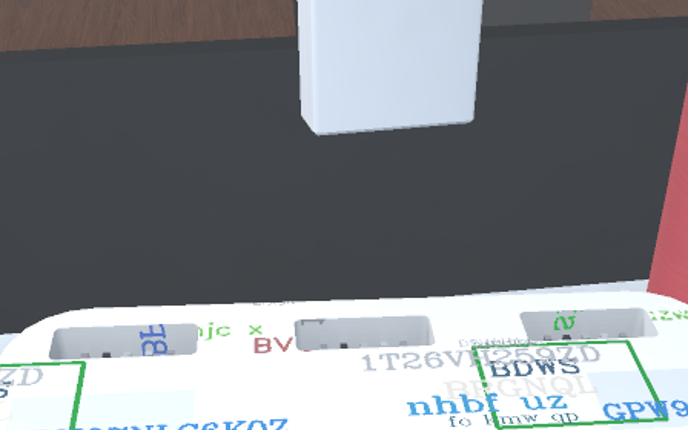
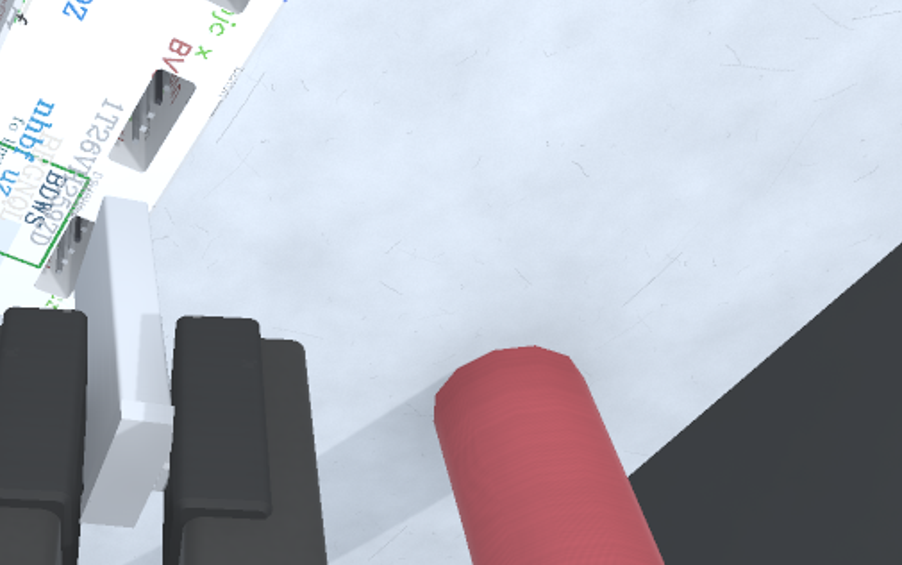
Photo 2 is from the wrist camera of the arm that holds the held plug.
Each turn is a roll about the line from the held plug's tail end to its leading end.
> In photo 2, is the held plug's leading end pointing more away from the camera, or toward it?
Away
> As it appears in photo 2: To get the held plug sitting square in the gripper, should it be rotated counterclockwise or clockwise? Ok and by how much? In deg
Counterclockwise, 13.3°
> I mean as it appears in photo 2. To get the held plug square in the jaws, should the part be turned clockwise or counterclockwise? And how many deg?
Counterclockwise, 13.3°
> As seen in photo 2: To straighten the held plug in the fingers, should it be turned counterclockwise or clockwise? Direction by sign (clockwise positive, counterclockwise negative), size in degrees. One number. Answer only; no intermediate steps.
-13.3
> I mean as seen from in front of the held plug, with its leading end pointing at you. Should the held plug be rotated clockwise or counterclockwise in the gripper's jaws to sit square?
Clockwise
